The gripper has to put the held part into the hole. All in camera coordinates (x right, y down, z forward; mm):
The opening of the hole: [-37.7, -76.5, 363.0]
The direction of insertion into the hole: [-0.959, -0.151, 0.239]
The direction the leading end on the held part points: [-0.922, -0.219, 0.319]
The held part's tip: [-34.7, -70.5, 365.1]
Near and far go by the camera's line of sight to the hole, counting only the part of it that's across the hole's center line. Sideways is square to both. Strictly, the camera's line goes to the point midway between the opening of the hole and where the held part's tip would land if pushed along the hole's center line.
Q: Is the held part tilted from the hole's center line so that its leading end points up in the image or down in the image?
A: up
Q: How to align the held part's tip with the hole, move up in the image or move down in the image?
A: up
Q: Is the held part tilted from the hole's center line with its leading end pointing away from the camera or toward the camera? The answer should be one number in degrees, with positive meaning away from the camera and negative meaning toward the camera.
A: 6
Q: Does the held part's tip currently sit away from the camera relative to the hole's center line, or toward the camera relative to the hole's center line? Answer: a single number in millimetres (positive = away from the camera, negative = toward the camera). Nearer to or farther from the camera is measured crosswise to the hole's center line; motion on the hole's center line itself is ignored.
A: 1.9
